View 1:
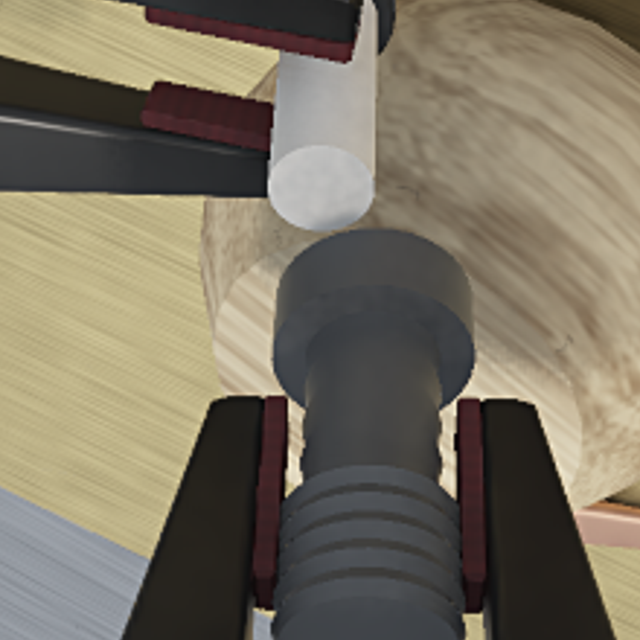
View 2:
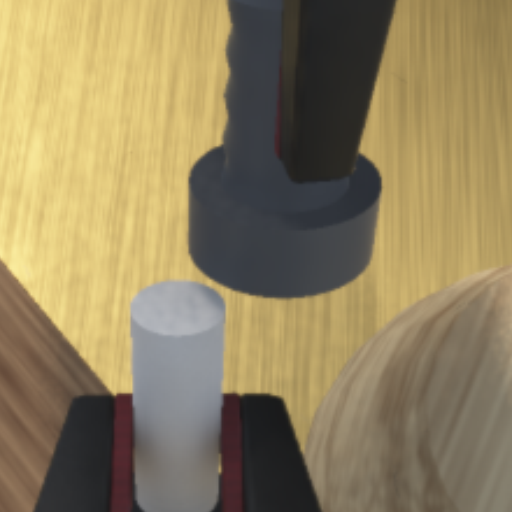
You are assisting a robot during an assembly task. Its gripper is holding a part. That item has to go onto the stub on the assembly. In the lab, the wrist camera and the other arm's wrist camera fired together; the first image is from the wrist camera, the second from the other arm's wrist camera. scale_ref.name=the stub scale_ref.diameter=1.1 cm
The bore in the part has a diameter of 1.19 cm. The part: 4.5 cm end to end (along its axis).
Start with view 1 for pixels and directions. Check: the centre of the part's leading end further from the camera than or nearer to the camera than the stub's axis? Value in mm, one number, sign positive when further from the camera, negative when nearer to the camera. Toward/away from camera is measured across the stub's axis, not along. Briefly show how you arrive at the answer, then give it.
View 1: leading end at (373, 302), stub at (320, 189)
View 2: leading end at (279, 247), stub at (177, 307)
Let g be the gap along the axis, d the offset away from view 1's camera, and s the offset to the right in view 1
s ≈ 6.0 mm
In view 1 it looks 11.6 mm out along the axis: 0.63 g + 0.78 d - 0.02 s = 11.6
In view 2 it looks 11.9 mm across the axis (right is positive): 0.99 d - 0.11 s = 11.9
Solving: g = 2.9 mm, d = 12.7 mm
So: 12.7
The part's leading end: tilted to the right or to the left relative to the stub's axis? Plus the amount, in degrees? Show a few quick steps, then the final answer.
Leading end at (373, 302)
30 mm back along its center line: (370, 519)
If it were straight, that would be at (370, 519)
The difference has a component of 0.0 px to the left
At about 10.39 px/mm, that's 0.0 / 10.39 = 0.0 mm
Its back end leans asin(0.0 / 30) = 0° that way
So: 0 deg
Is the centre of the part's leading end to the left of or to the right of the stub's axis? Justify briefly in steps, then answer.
Leading end at (373, 302), stub at (320, 189)
Gap along the axis ≈ 3.1 mm
Pushed straight on, it lands at (374, 282)
Its miss has a component of 56.4 px to the right
Scale that way ≈ 9.37 px/mm
Offset = 56.4 / 9.37 = 6.0 mm
So: Right
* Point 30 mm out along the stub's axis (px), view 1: (309, 404)
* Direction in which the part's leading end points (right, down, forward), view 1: [0.05, -0.80, 0.60]
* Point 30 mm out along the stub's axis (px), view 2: (178, 47)
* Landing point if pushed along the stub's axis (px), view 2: (277, 270)
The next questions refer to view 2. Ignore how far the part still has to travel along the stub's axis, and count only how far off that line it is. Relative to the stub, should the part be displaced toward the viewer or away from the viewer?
Toward the viewer
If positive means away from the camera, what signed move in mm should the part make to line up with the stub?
-8.0 mm
